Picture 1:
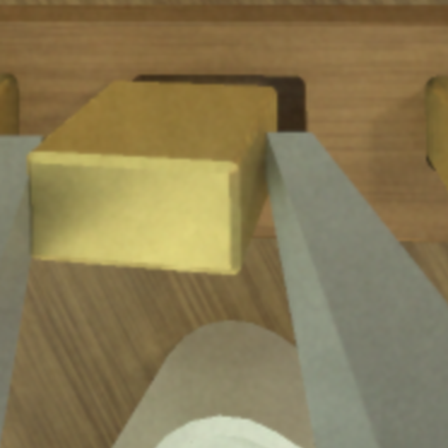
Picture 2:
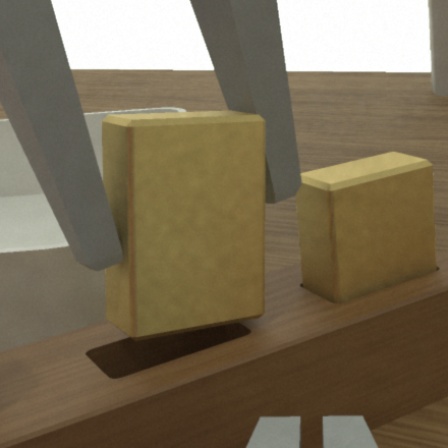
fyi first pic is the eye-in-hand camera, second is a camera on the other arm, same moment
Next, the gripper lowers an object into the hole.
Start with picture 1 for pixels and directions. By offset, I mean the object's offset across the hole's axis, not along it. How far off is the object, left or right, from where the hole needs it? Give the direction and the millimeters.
3 mm left
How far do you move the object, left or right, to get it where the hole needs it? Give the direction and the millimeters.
3 mm right
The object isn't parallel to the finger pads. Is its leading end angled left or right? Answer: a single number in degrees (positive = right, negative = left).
14
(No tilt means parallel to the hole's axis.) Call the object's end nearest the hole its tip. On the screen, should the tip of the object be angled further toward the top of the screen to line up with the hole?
No
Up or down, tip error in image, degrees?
Up 3°
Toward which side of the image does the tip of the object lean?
Right
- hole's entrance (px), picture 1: (218, 121)
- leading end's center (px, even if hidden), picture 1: (193, 124)
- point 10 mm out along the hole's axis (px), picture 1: (214, 138)
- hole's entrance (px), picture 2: (169, 342)
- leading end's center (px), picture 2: (186, 321)
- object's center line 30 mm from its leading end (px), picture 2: (184, 146)
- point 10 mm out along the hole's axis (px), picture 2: (162, 287)
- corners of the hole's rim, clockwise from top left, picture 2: (82, 351), (218, 309), (254, 332), (112, 380)
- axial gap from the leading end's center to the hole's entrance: 3 mm
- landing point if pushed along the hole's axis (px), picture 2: (188, 336)
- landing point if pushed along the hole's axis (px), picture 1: (194, 120)
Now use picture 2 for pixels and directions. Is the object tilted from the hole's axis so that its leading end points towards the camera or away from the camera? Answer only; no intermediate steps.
towards
